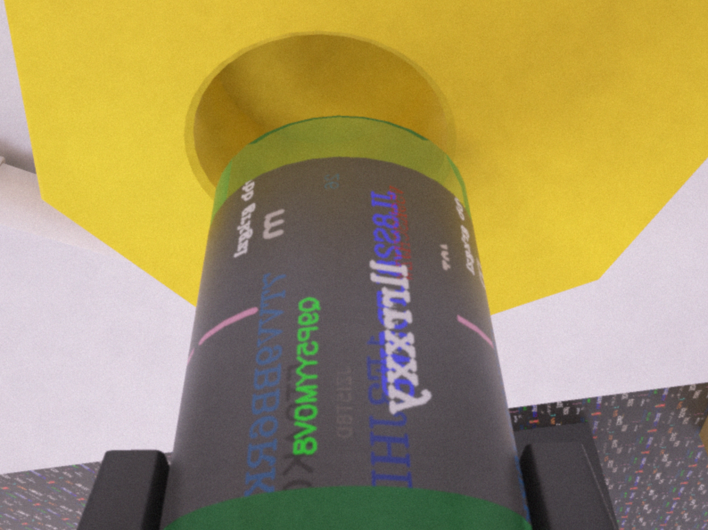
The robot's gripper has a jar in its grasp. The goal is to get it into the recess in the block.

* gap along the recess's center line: 18 mm
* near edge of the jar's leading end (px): (342, 117)
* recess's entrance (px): (321, 154)
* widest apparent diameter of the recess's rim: 256 px
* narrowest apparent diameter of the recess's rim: 197 px
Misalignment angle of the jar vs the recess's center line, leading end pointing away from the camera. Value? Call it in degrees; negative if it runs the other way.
-0.4
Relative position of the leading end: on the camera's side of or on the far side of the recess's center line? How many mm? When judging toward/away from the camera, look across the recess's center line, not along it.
far side, 3 mm
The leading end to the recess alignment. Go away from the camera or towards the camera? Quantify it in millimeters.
towards, 3 mm
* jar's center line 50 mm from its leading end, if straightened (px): (345, 398)
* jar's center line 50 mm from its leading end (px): (344, 399)
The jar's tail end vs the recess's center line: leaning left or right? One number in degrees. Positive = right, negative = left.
-0.3
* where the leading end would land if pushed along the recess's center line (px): (340, 162)
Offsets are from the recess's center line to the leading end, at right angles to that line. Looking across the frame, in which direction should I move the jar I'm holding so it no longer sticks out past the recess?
To the left.
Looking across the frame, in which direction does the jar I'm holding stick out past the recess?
To the right.
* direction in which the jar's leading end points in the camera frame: [-0.03, -0.78, 0.63]
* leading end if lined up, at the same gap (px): (321, 203)
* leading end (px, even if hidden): (341, 211)
